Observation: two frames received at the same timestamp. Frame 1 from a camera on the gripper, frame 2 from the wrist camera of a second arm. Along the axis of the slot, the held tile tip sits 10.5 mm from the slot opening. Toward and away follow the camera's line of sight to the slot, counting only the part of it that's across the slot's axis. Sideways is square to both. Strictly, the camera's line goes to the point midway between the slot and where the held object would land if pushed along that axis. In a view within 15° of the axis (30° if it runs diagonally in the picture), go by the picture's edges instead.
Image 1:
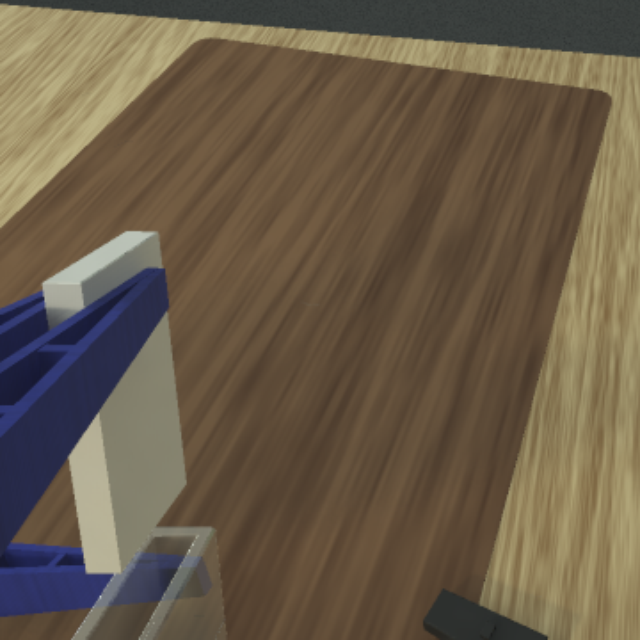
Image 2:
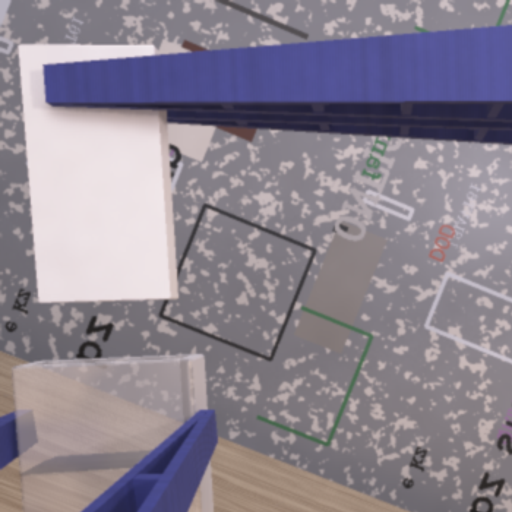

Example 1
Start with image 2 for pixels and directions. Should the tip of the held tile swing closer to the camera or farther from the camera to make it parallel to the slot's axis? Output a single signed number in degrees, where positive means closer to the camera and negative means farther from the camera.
0
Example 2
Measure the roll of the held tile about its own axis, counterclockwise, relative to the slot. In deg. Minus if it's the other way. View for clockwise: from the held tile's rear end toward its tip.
-3
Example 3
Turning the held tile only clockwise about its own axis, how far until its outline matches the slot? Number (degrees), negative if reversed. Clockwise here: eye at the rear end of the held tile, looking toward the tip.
-3
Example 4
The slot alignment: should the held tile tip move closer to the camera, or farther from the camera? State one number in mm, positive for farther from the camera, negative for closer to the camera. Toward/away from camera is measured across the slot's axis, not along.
-0.3
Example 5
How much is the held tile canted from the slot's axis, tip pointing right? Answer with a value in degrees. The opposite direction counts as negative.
0
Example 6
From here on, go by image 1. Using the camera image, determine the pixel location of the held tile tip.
x=140, y=525
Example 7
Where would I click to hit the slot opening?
x=146, y=583
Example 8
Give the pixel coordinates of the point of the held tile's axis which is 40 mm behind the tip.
x=108, y=277
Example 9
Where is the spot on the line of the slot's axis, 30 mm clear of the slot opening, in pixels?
x=123, y=409
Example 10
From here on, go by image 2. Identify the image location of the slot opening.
x=113, y=360
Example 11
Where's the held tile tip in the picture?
x=110, y=301
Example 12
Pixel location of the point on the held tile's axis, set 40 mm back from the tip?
x=94, y=69
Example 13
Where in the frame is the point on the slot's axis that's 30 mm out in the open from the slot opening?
x=101, y=189
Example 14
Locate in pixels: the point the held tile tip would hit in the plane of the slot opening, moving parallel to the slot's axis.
x=114, y=359
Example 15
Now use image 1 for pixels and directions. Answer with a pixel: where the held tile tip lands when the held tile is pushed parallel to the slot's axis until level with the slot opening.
x=148, y=584
